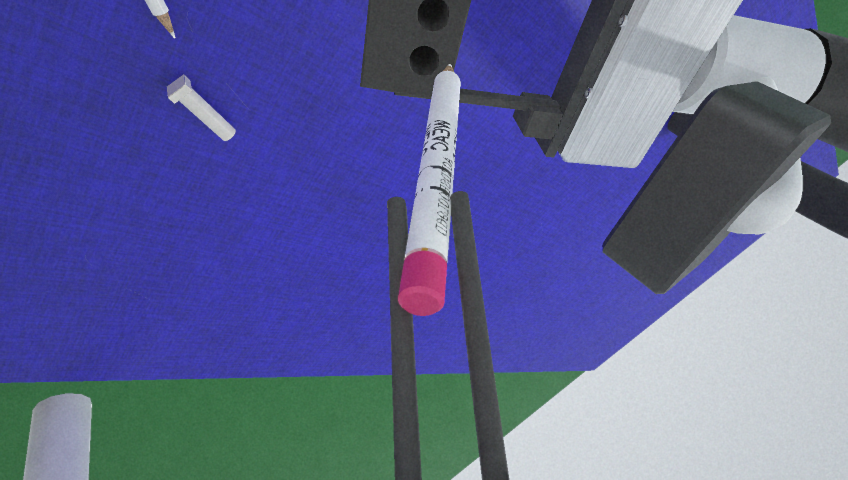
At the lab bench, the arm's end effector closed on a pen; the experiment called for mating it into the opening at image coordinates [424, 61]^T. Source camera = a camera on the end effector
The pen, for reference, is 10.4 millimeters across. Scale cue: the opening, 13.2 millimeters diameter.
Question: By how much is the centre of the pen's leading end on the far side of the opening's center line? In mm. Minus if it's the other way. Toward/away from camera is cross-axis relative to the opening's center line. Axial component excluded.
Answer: 0

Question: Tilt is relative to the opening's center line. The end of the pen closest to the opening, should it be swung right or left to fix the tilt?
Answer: It should be swung left.

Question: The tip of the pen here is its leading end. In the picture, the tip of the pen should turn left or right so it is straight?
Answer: left

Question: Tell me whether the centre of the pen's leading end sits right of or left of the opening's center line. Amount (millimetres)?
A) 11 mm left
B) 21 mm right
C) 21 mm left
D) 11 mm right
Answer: D

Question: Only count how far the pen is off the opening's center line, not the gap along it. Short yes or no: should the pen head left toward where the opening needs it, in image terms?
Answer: Yes
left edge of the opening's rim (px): (409, 64)
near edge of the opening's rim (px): (421, 46)
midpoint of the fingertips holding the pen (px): (428, 203)
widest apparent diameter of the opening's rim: 30 px
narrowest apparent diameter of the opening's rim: 29 px
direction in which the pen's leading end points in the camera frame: [0.09, -0.70, 0.71]
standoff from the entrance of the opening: 10 mm
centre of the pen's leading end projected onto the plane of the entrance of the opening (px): (447, 56)
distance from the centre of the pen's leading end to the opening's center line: 11 mm
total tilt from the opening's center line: 8.0 degrees
